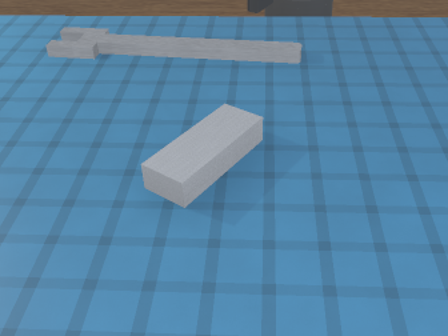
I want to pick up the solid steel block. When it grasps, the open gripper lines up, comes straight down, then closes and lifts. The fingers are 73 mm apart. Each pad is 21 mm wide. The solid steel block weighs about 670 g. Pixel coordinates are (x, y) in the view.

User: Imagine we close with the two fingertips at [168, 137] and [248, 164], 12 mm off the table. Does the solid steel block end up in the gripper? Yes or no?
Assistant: Yes
